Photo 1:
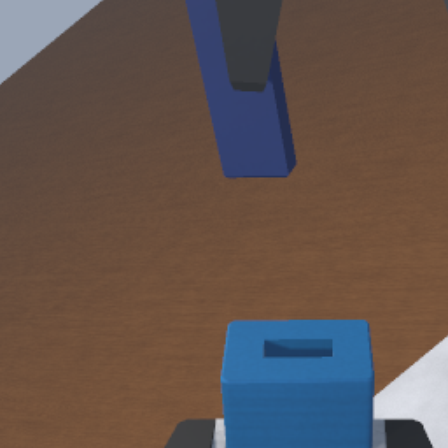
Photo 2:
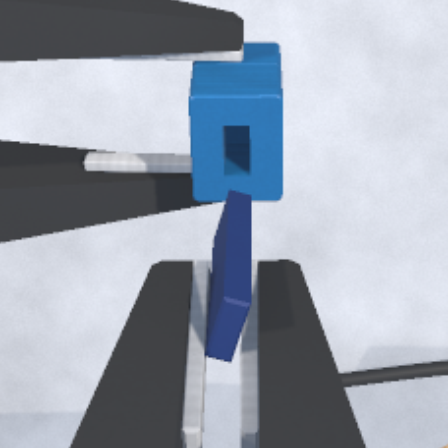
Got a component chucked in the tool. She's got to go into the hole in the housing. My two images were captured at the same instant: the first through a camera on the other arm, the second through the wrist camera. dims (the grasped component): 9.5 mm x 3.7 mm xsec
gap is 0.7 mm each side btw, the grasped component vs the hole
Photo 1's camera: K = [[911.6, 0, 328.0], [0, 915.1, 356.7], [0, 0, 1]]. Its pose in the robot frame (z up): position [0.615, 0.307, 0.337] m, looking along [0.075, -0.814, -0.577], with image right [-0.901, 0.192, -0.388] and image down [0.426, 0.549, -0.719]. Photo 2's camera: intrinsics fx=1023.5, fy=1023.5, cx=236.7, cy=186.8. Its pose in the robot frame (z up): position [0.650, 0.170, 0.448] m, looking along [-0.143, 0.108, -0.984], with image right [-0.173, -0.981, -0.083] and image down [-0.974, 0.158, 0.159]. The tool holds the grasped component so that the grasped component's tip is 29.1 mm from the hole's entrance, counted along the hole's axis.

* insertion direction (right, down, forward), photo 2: [0.01, -0.53, 0.85]
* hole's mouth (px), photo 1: (298, 348)
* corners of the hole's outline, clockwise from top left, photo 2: (222, 125), (249, 125), (250, 175), (223, 175)
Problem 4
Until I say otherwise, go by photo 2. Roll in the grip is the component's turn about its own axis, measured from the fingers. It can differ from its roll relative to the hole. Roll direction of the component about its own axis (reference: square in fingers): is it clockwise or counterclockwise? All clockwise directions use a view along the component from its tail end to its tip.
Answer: clockwise
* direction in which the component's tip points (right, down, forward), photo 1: [0.14, 0.82, 0.56]
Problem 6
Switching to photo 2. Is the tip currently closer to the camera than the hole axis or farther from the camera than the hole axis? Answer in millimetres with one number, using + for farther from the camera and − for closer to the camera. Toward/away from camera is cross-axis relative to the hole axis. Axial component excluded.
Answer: -4.5
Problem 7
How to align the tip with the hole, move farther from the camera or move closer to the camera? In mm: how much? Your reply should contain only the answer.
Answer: 4.5 mm farther
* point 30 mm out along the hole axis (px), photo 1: (293, 166)
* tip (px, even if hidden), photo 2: (232, 216)
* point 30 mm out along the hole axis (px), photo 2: (234, 243)
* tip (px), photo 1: (261, 173)
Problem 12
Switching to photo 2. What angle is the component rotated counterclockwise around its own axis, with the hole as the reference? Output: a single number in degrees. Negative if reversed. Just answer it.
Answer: -17
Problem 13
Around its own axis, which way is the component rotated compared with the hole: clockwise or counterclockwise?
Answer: clockwise
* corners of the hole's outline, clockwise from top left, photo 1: (264, 339), (332, 338), (333, 356), (262, 357)
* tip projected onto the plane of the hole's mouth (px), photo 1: (268, 349)
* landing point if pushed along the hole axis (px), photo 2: (234, 129)
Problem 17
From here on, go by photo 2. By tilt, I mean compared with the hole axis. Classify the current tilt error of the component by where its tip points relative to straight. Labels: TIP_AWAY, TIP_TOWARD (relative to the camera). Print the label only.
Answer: TIP_AWAY
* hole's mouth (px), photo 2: (236, 151)
